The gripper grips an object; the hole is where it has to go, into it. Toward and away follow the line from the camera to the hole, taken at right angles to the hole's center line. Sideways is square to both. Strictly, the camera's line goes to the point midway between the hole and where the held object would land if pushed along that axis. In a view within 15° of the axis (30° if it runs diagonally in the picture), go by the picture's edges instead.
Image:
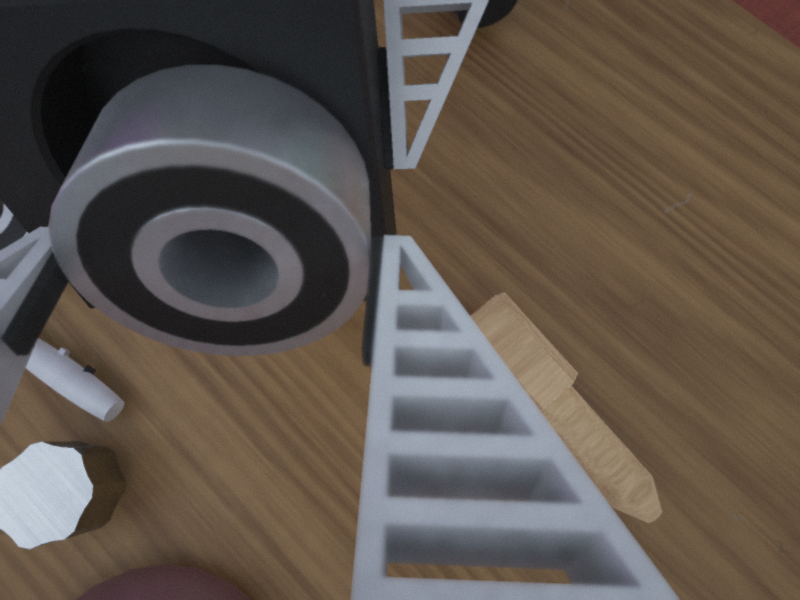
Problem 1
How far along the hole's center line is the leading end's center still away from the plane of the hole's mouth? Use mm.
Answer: 2.8 mm

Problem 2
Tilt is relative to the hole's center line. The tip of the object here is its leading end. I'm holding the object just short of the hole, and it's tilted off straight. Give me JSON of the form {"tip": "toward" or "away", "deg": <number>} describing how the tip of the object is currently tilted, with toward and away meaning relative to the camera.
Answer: {"tip": "away", "deg": 3}

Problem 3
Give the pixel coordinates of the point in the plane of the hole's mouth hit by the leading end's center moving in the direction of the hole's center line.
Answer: (239, 183)

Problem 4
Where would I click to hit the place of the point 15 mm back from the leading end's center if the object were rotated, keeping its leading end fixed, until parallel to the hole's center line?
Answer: (216, 256)

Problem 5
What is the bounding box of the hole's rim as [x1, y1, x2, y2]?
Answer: [39, 36, 321, 261]

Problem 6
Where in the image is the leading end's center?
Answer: (236, 193)

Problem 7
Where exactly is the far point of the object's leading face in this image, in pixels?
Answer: (203, 274)

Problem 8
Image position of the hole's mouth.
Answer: (187, 170)

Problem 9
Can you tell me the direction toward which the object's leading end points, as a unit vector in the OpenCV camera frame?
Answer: [-0.06, -0.77, 0.64]

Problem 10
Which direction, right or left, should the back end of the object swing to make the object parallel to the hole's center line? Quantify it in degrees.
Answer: left, 3°

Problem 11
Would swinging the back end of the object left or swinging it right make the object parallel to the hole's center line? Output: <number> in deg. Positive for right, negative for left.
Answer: -3
